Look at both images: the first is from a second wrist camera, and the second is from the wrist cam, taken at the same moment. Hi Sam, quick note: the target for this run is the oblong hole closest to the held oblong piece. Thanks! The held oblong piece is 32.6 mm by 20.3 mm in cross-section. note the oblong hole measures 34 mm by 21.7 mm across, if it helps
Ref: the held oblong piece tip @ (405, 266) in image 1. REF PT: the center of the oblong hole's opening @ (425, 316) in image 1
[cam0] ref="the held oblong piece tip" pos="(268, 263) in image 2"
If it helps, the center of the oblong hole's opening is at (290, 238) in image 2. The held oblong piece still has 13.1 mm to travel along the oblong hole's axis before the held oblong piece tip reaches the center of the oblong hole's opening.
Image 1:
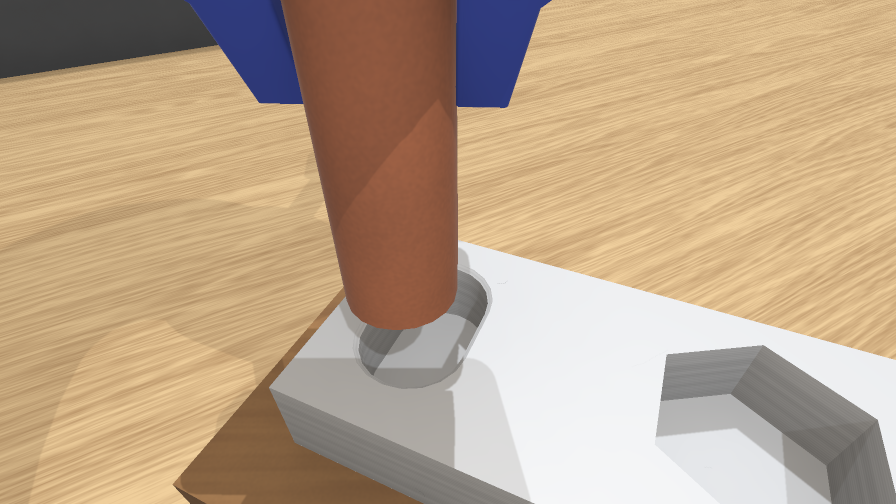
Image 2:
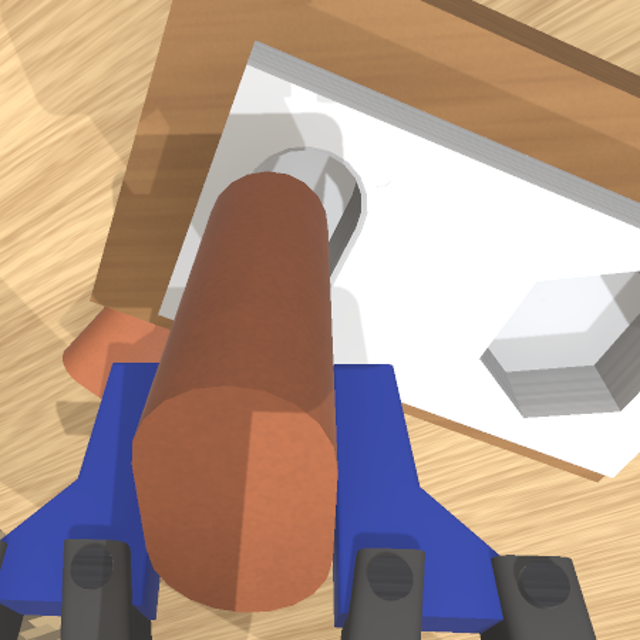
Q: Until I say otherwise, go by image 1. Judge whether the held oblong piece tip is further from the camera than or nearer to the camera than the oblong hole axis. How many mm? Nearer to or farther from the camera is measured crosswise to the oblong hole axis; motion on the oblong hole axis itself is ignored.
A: further, 1.8 mm
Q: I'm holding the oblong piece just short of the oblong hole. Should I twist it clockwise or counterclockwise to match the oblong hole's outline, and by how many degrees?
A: Clockwise, 23 degrees.
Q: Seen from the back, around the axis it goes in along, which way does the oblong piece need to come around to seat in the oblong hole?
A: Clockwise
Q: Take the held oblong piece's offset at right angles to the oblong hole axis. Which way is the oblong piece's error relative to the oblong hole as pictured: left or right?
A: Left
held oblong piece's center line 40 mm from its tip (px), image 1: (383, 51)
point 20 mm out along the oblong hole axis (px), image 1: (420, 243)
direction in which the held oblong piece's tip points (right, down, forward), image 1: [0.01, 0.77, 0.64]
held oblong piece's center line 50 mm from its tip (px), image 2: (243, 452)
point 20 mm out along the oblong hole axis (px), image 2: (287, 289)
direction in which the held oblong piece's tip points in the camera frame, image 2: [0.10, -0.56, 0.82]
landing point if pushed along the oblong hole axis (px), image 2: (272, 231)
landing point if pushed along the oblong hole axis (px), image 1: (410, 311)
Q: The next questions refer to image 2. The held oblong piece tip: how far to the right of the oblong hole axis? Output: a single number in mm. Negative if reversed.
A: -3.5
